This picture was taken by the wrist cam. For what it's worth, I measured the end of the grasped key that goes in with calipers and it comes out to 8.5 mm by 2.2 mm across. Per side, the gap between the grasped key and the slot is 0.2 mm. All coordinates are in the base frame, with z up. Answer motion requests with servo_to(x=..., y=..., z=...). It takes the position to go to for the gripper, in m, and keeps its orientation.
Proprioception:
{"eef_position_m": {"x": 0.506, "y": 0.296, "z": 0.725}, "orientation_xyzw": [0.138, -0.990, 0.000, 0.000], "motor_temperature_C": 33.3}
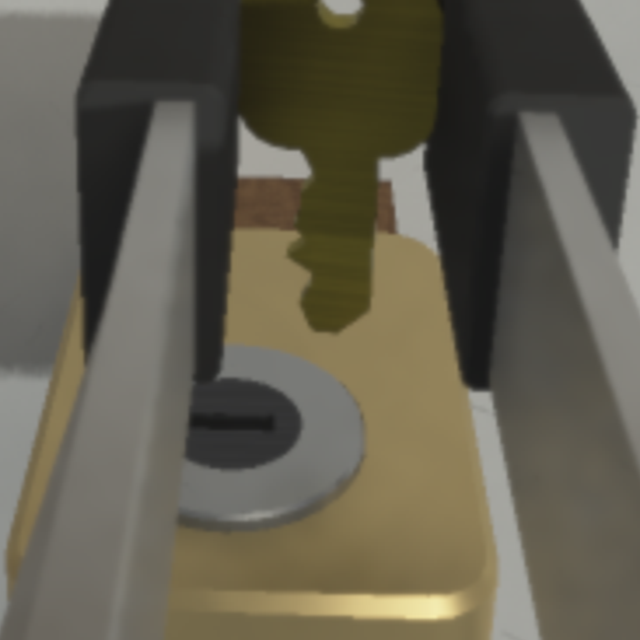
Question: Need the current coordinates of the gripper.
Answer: {"x": 0.506, "y": 0.296, "z": 0.725}
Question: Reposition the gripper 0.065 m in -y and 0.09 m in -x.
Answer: servo_to(x=0.416, y=0.231, z=0.725)
